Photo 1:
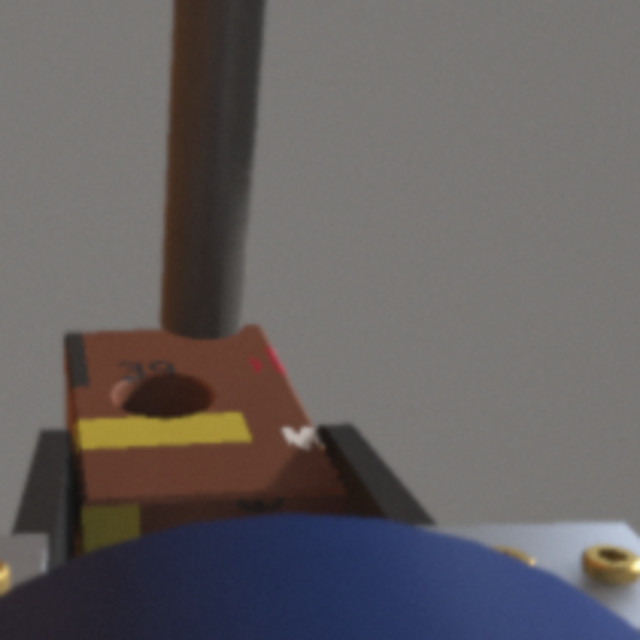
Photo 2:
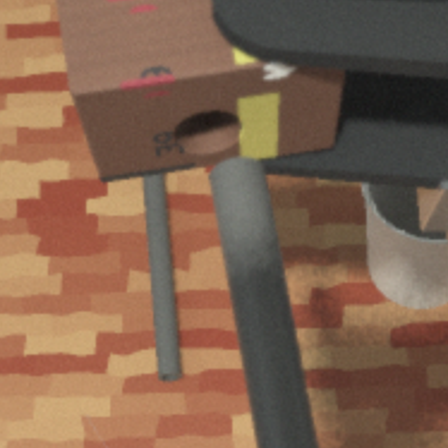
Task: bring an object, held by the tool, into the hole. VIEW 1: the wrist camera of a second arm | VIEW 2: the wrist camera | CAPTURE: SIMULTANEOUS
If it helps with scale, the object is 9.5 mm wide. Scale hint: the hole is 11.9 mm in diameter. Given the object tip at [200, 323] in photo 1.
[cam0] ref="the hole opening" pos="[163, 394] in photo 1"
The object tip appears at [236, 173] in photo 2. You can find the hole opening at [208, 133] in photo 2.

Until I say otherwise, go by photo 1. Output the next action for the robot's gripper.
Shift the object 4.2 mm left and 2.7 mm away from the camera. Then guide it straight in.
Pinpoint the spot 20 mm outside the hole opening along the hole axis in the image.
[165, 238]
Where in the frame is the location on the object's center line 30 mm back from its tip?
[216, 58]
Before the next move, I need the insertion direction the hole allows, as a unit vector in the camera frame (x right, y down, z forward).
[0.01, 0.92, 0.40]
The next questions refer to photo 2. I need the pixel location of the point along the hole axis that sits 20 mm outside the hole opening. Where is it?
[227, 238]
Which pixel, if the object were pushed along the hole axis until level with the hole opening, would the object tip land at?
[226, 117]
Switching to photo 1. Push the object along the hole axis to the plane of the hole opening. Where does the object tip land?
[198, 405]
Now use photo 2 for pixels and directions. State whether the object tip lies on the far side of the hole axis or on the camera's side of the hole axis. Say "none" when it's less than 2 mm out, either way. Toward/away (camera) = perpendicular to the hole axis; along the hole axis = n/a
camera's side
